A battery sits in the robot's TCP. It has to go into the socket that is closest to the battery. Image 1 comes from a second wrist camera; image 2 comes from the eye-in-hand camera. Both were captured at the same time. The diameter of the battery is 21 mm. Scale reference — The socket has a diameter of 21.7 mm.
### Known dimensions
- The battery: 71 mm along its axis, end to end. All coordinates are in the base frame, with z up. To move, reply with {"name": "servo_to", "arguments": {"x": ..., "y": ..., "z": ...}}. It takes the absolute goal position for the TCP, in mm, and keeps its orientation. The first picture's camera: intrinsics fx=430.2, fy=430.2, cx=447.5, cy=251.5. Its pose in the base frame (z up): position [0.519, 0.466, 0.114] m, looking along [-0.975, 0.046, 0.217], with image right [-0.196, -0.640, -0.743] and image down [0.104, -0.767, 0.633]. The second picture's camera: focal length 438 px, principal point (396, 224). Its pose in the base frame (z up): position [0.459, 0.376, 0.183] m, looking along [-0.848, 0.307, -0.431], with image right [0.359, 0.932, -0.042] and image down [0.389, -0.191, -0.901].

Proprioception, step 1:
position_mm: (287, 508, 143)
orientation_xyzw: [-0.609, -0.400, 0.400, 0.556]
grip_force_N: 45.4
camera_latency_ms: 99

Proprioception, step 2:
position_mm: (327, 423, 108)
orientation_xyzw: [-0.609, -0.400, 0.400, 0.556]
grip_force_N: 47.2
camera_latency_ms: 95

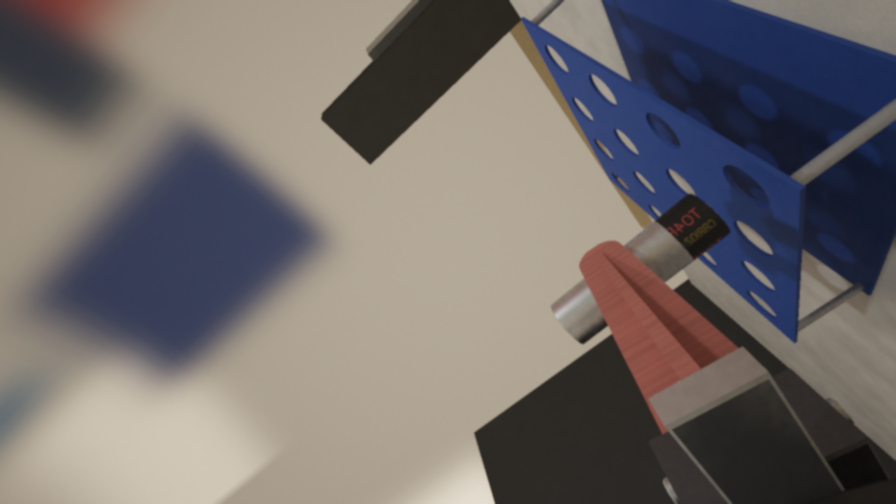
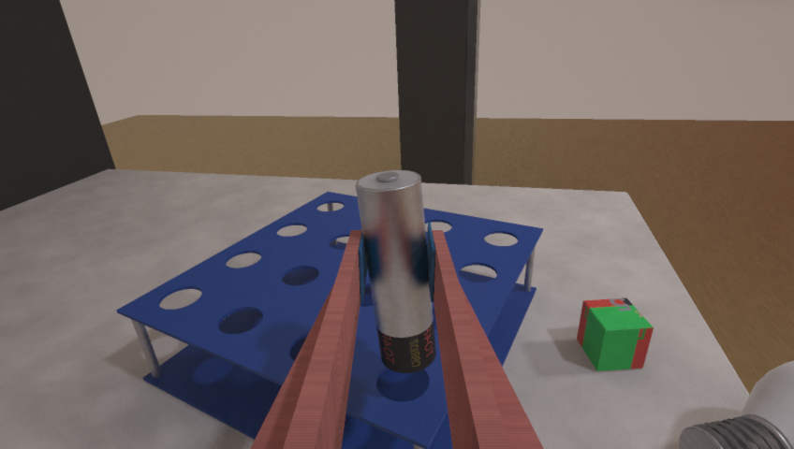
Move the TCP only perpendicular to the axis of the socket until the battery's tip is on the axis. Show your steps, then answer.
Now at (327, 423, 108)
Move by (-4, -1, 0)
x: 327 - 4 = 323
y: 423 - 1 = 422
z: 108 + 0 = 108
So: {"name": "servo_to", "arguments": {"x": 323, "y": 422, "z": 108}}

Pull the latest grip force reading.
47.2 N

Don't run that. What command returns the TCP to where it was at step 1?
{"name": "servo_to", "arguments": {"x": 287, "y": 508, "z": 143}}
